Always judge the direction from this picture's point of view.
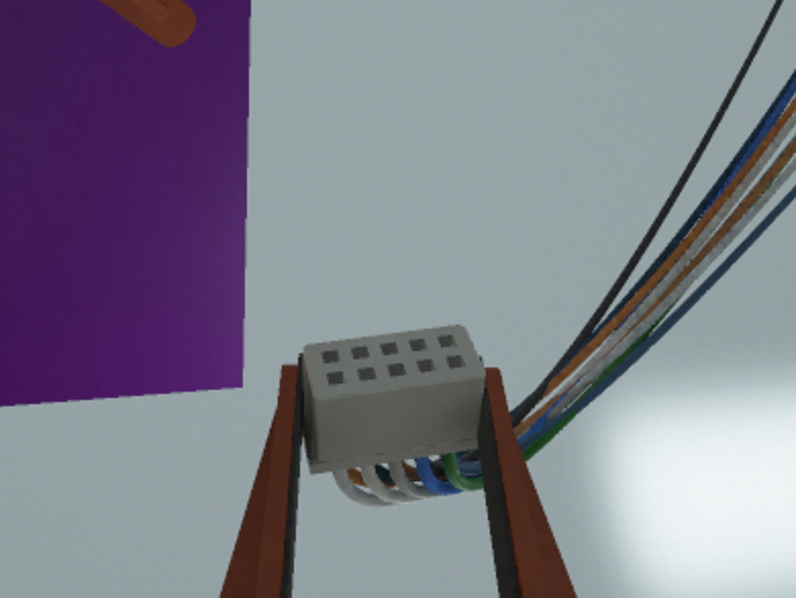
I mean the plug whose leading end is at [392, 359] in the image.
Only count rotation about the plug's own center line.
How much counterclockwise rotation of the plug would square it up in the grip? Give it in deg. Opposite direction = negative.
-12
